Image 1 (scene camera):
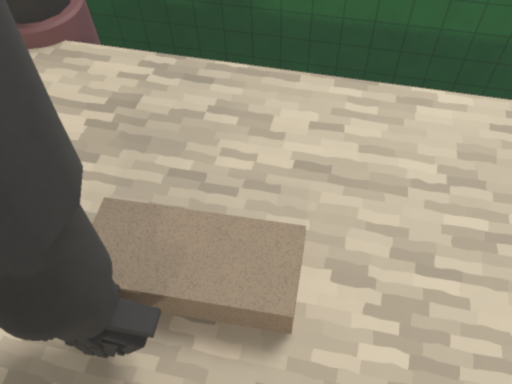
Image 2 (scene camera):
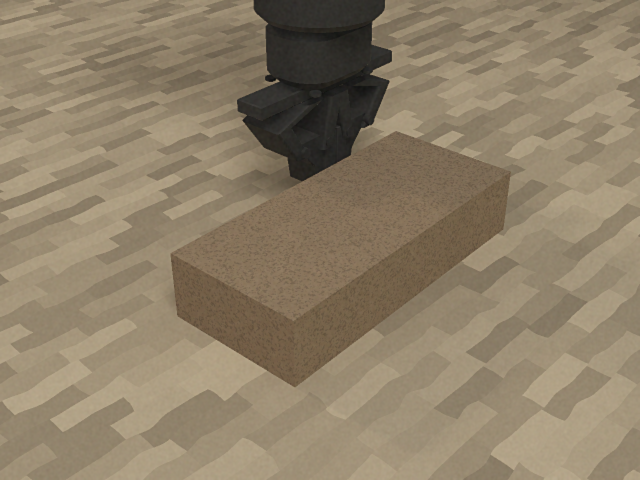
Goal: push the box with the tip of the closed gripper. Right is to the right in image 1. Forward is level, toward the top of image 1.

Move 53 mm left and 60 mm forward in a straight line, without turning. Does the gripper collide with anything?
Yes
